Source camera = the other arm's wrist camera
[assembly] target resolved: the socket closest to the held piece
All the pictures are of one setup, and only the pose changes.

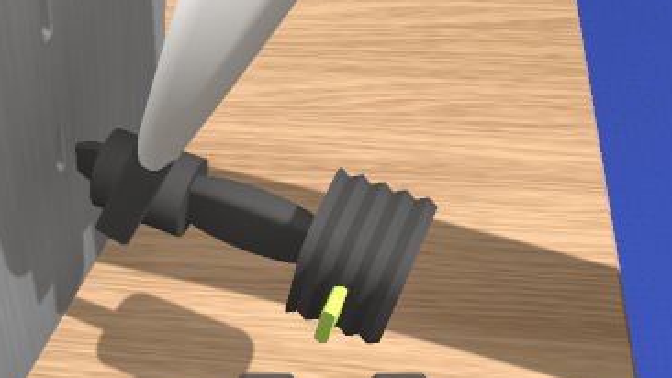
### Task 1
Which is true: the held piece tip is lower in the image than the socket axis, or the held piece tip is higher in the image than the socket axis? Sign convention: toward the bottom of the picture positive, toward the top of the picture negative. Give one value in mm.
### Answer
0.0

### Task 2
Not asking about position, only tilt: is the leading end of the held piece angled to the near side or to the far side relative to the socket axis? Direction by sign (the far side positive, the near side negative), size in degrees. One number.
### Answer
0

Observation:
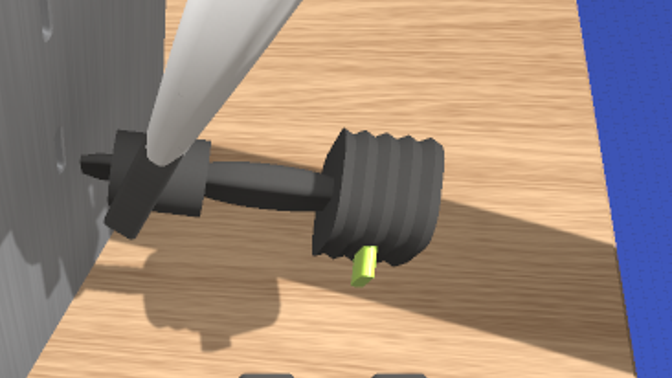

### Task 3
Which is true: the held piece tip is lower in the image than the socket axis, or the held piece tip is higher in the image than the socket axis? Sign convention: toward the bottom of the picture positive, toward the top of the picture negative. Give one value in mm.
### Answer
+1.6

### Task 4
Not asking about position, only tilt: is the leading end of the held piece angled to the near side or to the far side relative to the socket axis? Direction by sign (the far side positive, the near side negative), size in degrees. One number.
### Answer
-14

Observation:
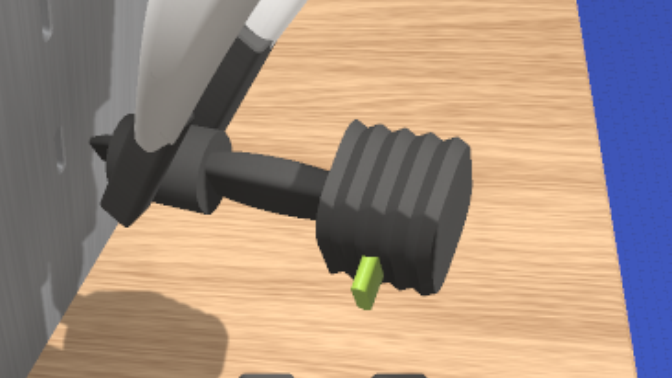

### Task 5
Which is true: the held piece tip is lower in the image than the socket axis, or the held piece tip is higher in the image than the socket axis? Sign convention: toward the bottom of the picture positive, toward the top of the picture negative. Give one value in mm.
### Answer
-3.7

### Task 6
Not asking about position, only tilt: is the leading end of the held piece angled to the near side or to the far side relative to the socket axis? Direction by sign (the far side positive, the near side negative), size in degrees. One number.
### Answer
+10

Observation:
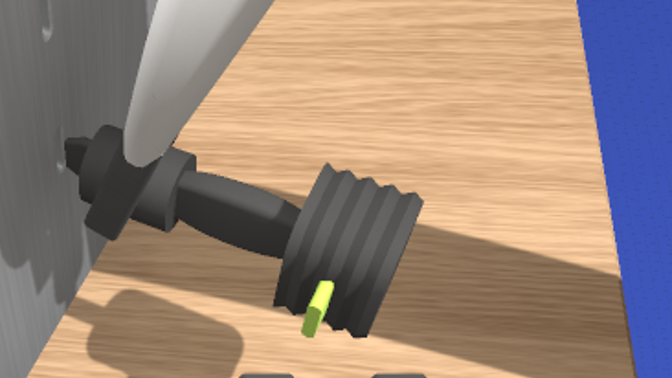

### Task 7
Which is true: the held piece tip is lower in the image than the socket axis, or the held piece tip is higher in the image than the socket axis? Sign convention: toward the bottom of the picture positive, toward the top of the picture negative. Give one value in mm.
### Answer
0.0

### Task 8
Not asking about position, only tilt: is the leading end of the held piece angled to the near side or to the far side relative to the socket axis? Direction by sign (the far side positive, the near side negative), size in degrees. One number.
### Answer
0

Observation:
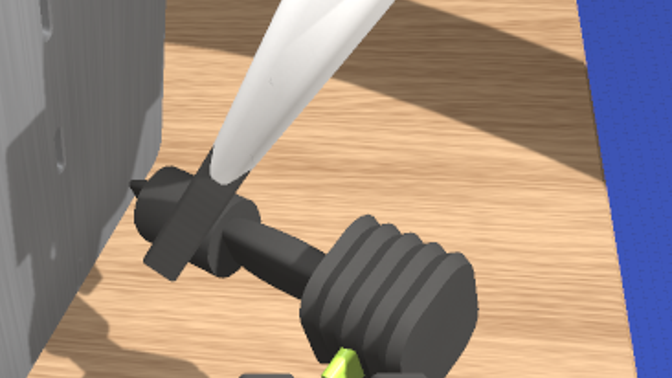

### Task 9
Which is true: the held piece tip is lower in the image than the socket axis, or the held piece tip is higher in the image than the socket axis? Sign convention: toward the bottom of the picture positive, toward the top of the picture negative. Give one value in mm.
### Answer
+3.6

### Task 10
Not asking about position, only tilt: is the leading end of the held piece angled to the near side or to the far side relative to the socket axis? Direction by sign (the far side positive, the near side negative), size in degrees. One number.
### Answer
+21

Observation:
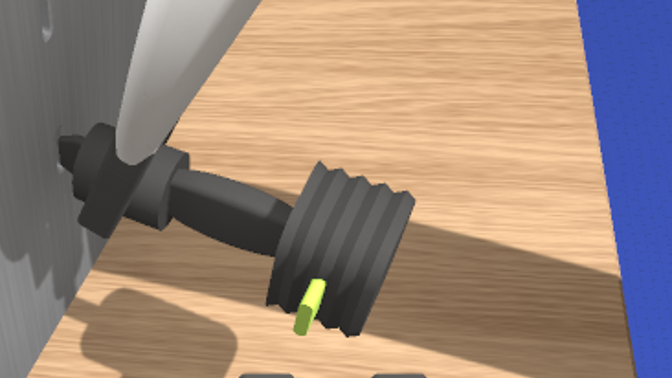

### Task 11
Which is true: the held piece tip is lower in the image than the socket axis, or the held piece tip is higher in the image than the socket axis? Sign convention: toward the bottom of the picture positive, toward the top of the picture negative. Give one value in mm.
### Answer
+0.1

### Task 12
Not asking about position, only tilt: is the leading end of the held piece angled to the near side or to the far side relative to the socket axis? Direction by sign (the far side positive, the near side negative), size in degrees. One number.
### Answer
0

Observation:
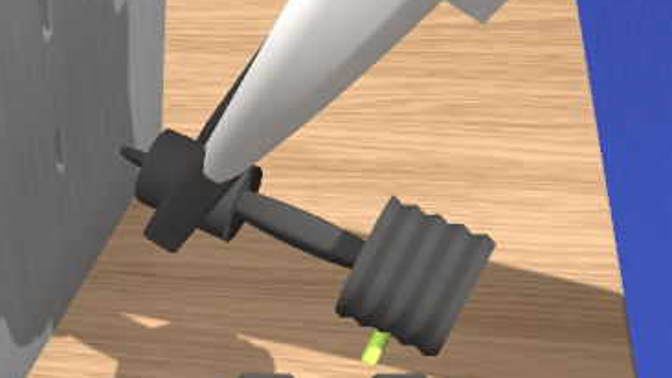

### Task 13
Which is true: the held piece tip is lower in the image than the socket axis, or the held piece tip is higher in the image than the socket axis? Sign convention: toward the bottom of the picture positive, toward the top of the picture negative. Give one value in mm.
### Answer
-5.0

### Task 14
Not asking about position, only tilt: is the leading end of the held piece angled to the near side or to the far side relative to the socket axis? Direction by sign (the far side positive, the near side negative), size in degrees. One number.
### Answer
+3

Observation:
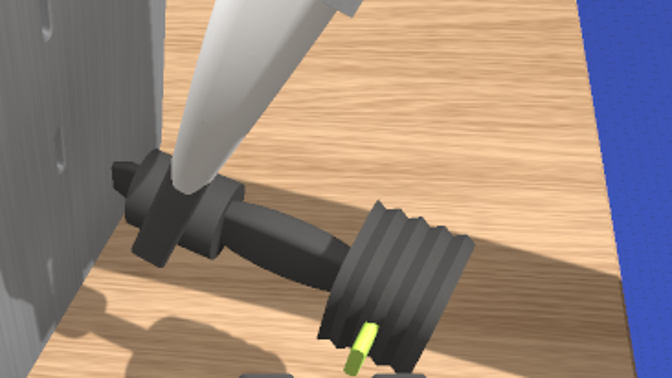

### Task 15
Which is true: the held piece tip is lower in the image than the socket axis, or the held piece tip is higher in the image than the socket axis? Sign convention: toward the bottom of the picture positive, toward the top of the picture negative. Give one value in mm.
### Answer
+1.3

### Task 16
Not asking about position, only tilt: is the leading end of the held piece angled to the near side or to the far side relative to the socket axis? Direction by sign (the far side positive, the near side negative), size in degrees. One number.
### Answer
+2
